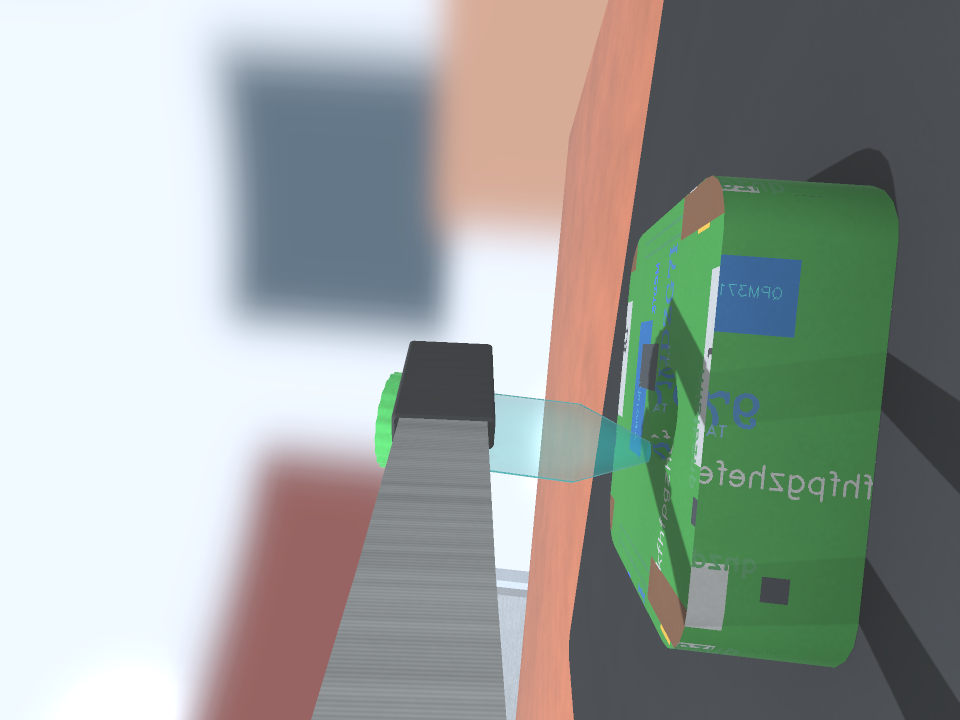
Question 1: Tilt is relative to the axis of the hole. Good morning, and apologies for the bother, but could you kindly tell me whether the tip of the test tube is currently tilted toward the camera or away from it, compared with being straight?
Toward
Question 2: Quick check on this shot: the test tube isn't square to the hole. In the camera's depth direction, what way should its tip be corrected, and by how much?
Away from the camera, 2°
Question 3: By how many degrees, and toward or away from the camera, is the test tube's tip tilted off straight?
2 degrees, toward the camera.
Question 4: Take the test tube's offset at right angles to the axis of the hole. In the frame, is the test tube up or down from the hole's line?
It's down from the line in the frame.
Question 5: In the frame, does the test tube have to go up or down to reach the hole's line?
It has to go up in the frame.
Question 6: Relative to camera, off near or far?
Near
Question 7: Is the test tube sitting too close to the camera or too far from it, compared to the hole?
Too close
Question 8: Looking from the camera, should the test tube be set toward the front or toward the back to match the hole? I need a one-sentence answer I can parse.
It should be set toward the back.
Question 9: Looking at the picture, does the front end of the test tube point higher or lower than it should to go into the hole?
lower
